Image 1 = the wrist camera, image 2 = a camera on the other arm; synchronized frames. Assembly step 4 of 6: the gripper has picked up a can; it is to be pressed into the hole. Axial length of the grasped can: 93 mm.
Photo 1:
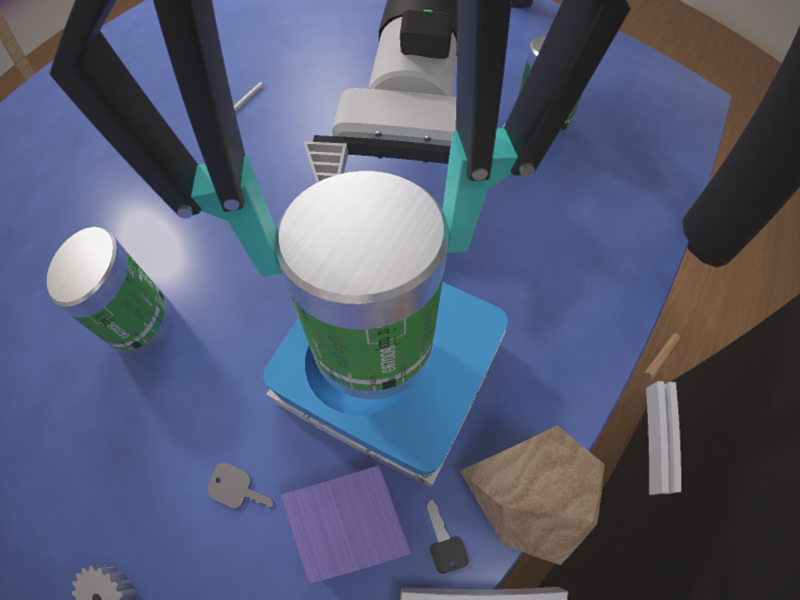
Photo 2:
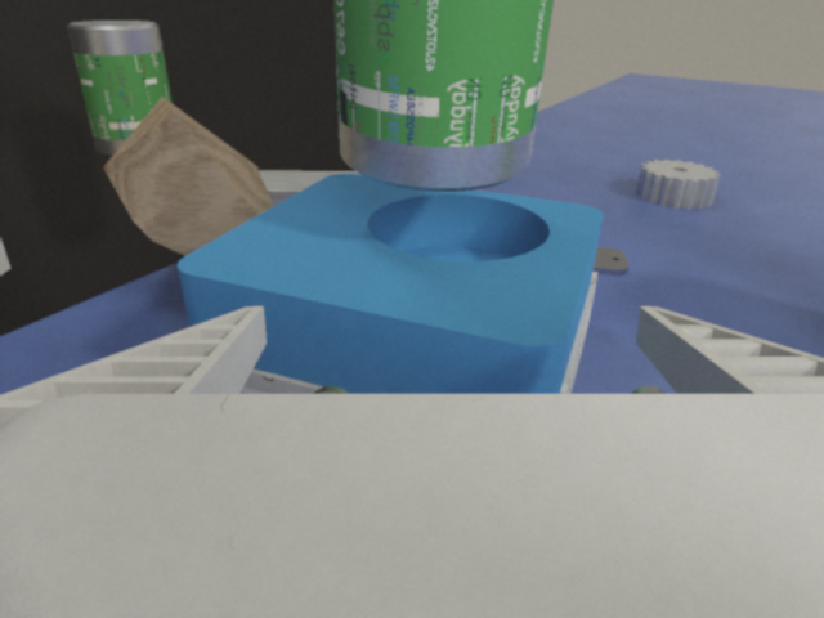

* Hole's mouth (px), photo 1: (358, 361)
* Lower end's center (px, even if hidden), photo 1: (372, 344)
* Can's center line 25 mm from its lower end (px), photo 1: (370, 321)
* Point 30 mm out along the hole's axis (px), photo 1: (354, 342)
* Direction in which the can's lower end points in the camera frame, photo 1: [0.00, 0.54, 0.84]
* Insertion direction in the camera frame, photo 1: [0.00, 0.46, 0.89]
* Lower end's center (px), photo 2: (434, 156)
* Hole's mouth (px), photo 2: (458, 223)
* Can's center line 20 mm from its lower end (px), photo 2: (438, 94)
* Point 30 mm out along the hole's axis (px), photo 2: (463, 138)
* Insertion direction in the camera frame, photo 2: [-0.02, 0.87, 0.49]
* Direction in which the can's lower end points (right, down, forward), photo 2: [-0.03, 0.83, 0.56]
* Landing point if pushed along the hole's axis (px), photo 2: (432, 225)
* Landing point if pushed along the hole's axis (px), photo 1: (375, 360)
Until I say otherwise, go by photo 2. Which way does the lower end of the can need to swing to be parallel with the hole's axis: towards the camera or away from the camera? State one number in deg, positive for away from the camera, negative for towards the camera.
-5
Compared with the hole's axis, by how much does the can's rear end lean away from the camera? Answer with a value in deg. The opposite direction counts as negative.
-5
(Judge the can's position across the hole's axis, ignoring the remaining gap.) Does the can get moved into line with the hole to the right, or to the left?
right
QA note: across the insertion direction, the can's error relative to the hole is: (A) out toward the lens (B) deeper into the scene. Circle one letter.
A
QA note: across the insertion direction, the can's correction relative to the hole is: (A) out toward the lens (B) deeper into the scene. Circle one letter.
B
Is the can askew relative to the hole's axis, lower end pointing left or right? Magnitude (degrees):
1° left
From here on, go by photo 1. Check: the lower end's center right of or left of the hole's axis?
Right
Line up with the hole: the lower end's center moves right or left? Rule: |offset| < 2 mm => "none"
Left
